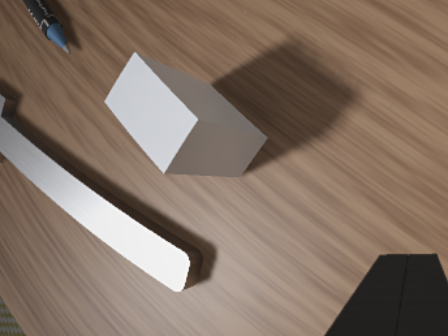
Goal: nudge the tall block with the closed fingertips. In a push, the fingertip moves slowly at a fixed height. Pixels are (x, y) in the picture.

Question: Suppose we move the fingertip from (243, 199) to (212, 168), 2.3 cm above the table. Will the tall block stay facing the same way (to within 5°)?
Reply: No.
